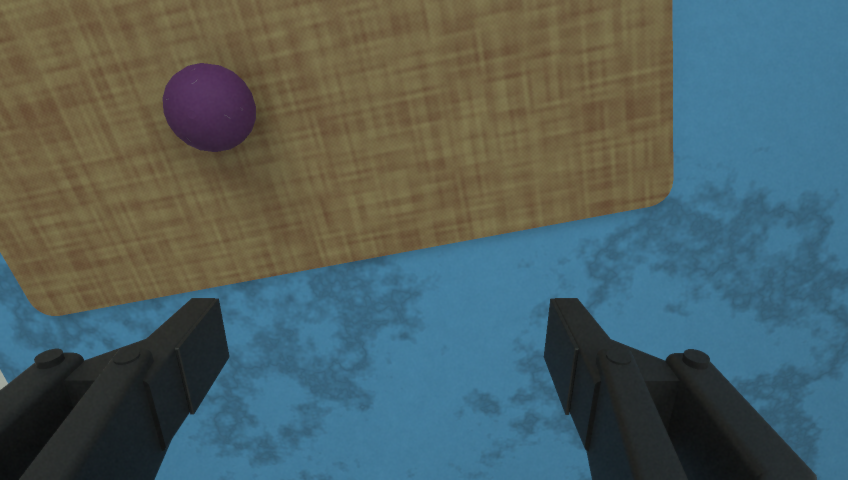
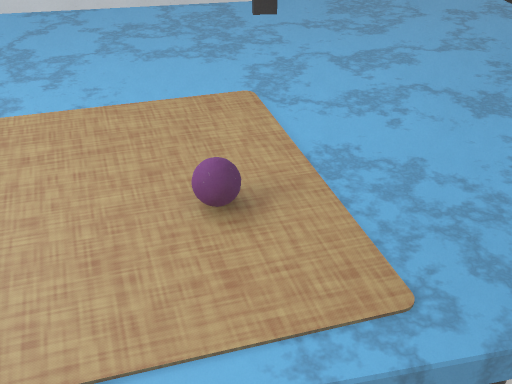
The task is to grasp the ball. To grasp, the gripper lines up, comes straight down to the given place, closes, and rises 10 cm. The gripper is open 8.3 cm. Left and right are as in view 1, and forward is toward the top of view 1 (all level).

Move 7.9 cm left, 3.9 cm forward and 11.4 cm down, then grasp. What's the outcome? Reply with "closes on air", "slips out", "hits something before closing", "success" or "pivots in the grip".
success

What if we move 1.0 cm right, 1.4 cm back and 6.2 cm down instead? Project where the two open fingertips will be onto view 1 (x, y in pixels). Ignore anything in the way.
(318, 270) and (532, 270)

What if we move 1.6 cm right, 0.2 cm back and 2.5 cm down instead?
(308, 290) and (579, 290)

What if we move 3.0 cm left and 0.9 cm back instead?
(116, 355) and (430, 356)

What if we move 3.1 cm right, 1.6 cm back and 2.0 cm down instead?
(357, 336) and (627, 336)

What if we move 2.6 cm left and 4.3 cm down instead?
(197, 258) and (441, 258)

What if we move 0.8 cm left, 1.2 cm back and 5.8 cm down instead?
(267, 270) and (486, 270)

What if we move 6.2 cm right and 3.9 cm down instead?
(455, 263) and (704, 263)
